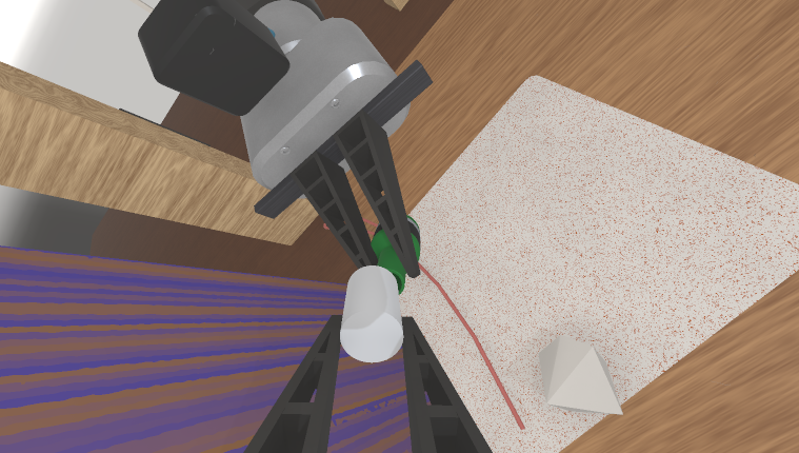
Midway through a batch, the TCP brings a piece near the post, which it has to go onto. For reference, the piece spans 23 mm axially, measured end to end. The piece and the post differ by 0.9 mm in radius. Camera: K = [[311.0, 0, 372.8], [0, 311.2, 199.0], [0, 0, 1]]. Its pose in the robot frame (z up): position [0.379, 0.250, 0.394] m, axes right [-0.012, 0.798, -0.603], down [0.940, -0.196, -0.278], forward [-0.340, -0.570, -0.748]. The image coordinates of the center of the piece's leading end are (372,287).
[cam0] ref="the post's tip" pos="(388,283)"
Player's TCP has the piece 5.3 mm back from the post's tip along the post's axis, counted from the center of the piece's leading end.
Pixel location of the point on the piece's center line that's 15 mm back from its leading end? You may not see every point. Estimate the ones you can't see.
(372,316)

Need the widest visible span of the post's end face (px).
32

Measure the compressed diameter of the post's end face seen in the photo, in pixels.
28

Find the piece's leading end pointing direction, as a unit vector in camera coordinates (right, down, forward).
[0.01, -0.29, 0.96]

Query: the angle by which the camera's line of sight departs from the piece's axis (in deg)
32.6

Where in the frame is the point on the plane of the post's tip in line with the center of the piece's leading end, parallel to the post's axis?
(374,279)

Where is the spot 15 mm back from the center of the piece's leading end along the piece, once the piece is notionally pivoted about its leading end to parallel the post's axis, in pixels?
(365,315)

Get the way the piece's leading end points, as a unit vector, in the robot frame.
[-0.60, -0.48, -0.64]

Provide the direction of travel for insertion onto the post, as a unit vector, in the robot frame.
[-0.58, -0.37, -0.72]

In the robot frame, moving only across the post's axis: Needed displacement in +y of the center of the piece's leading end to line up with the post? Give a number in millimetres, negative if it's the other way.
3.8

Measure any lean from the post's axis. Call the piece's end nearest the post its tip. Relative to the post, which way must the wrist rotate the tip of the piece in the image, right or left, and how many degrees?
Right, 7.9 degrees
